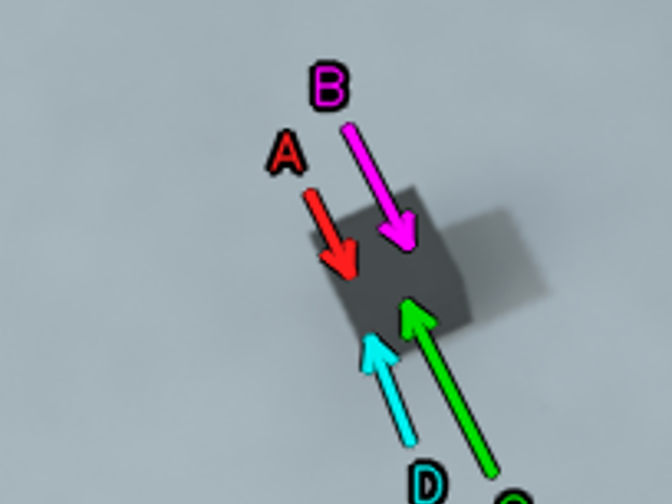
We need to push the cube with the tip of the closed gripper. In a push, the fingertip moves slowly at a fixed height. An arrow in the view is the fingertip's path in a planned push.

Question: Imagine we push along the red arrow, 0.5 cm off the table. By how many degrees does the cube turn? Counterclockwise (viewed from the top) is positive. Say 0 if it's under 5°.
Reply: 44

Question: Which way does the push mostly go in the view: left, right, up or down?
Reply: down

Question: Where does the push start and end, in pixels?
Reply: From (310, 194) to (349, 273)
